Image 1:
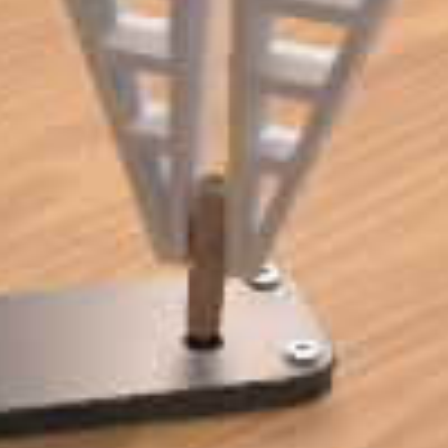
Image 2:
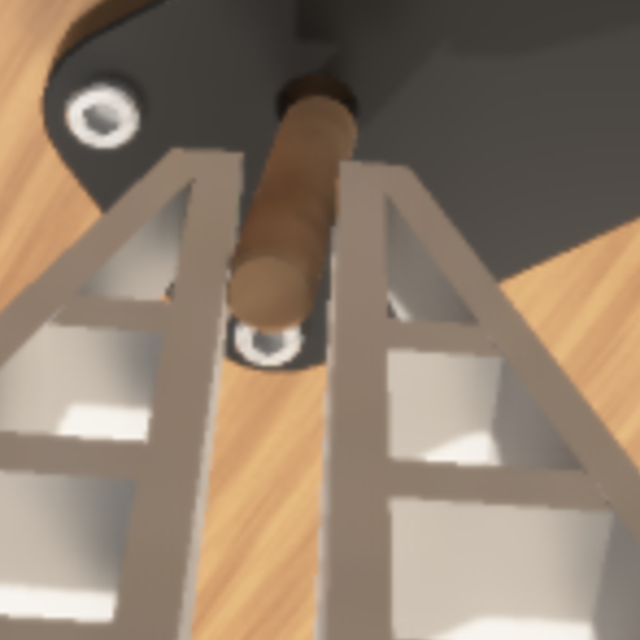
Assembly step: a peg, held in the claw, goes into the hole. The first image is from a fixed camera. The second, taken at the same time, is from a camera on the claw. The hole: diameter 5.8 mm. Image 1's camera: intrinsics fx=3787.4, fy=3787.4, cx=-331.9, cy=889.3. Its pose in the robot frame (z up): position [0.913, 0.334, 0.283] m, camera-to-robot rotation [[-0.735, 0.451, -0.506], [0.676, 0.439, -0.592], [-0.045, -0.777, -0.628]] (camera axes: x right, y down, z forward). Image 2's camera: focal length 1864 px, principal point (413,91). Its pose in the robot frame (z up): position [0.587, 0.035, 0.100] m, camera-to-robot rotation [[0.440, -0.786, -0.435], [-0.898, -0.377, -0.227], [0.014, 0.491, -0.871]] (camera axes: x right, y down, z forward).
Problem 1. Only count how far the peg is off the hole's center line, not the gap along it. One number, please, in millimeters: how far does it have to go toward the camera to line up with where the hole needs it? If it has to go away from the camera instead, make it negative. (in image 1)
+0.7 mm

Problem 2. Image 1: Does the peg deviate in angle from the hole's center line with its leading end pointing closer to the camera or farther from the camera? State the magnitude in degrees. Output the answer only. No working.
farther, 11 degrees

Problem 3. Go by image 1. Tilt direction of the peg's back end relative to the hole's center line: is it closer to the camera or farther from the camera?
closer

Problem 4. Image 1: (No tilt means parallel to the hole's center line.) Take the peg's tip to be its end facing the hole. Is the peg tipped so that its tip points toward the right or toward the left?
Its tip points toward the left.

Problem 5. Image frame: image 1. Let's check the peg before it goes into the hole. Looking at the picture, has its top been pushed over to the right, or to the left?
Right
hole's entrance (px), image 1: (203,341)
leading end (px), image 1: (202,327)
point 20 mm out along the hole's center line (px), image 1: (209,224)
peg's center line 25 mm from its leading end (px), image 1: (214,200)
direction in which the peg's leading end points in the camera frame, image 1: [0.04, 0.64, 0.77]
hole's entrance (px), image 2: (315,109)
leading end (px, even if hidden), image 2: (319,130)
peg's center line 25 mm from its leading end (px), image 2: (274,272)
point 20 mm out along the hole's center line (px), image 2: (306,265)
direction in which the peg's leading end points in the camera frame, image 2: [0.06, -0.32, 0.94]
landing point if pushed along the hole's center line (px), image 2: (320,116)
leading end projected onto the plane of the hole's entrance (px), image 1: (202,338)
